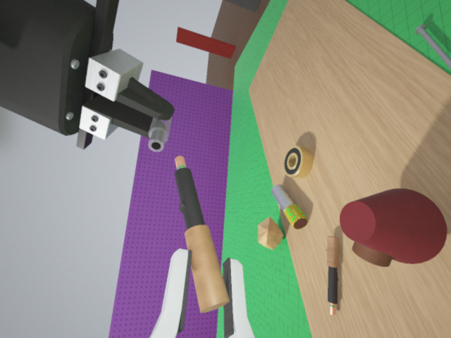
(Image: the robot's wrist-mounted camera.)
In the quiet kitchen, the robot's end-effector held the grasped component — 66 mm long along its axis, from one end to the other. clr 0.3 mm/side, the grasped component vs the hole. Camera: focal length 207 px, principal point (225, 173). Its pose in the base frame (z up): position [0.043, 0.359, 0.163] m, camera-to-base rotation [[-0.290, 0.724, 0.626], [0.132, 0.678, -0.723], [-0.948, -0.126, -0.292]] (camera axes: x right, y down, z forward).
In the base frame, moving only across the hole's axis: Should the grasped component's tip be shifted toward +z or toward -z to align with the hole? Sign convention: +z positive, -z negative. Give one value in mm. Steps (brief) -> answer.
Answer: Move to the right ≈ -13.2 mm, along [0.02, 0.03, -1.00]
Move further from the camera ≈ 12.4 mm, along [1.00, 0.00, 0.02]
z: -13.2 × -1.0 + 12.4 × 0.02 = 13.4 mm
Answer: 13.4
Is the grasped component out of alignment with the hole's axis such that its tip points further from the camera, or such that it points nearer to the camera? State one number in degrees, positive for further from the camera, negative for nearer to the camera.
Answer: -4
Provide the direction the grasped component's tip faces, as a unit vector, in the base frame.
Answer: [-0.07, -0.98, 0.20]
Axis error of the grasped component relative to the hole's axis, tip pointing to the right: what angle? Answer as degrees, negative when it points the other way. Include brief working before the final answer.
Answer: Tip at (179, 159)
50 mm back along its center line: (203, 256)
If it were straight, that would be at (171, 255)
The difference has a component of 33.6 px to the right
At about 2.94 px/mm, that's 33.6 / 2.94 = 11.4 mm
Its tail end leans asin(11.4 / 50) = 13° that way, so its tip points to the left
Answer: -13
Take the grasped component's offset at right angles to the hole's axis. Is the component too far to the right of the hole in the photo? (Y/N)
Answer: Y
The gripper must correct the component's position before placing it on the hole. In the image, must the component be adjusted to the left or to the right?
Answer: To the left
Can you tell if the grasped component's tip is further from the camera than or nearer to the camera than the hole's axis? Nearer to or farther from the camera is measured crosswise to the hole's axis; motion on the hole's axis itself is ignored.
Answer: Nearer
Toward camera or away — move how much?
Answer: 12.4 mm away from the camera.
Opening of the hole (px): (156, 146)
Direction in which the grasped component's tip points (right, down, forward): [-0.30, -0.74, 0.61]
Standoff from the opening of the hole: 24.2 mm
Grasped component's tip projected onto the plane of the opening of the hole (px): (181, 133)
